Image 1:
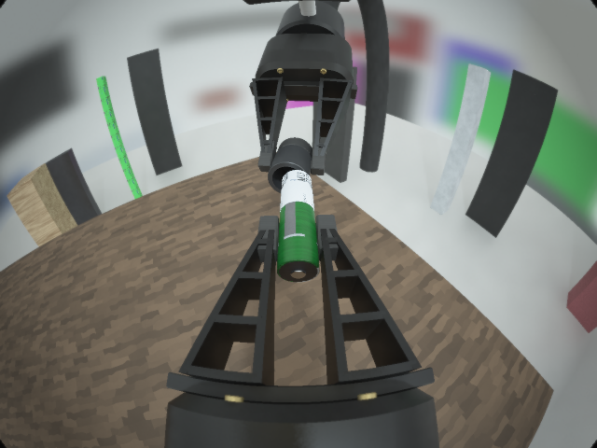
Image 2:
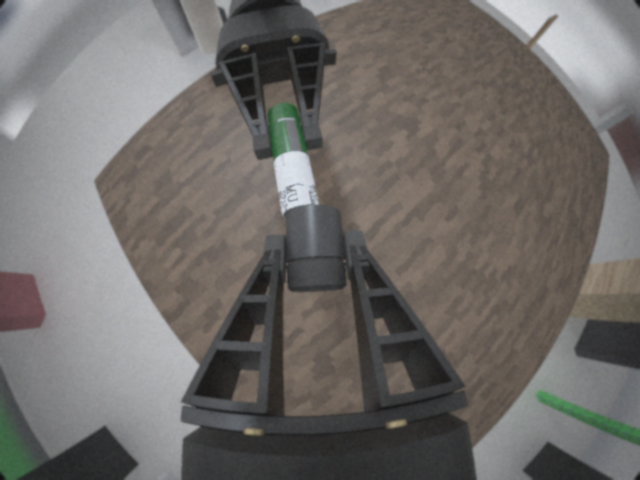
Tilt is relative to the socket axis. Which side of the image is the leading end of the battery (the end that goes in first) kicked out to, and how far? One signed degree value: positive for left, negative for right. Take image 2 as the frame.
-9°

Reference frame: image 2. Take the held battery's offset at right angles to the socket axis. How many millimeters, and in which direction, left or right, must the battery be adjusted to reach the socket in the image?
5.8 mm, right

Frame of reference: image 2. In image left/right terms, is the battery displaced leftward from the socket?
Yes

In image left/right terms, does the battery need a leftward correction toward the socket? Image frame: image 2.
No
